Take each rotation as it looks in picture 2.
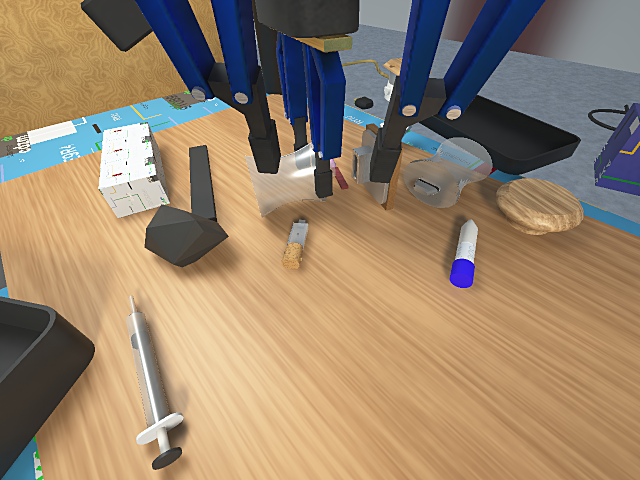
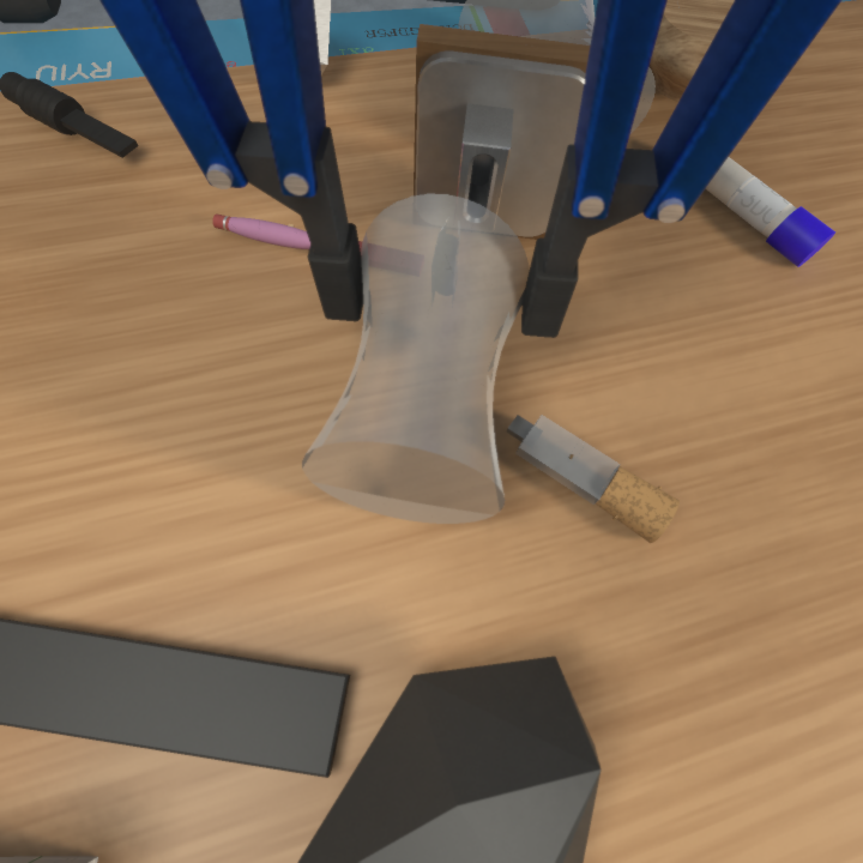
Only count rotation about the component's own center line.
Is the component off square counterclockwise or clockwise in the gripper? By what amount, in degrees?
0°
